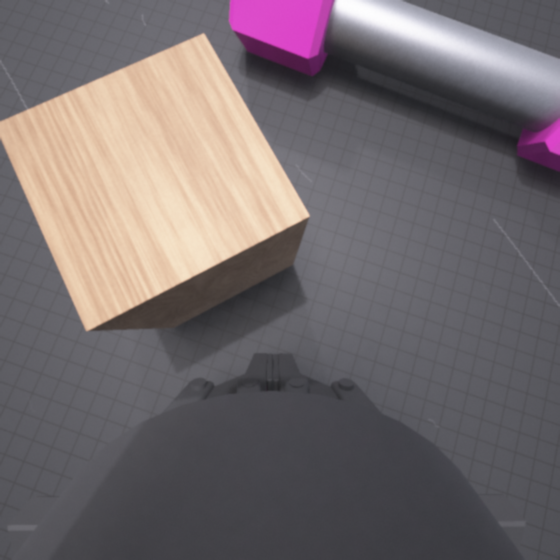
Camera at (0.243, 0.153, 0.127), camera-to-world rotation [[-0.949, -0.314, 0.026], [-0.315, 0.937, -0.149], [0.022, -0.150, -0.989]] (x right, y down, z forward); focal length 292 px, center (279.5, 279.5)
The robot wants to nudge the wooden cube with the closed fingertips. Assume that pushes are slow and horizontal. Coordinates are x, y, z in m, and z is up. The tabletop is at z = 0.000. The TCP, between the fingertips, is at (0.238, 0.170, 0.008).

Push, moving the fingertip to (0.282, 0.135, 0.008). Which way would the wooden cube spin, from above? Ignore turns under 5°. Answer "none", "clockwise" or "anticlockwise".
clockwise

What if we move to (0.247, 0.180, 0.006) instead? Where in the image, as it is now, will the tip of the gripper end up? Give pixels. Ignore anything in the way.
(241, 386)

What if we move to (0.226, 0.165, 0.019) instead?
(307, 371)
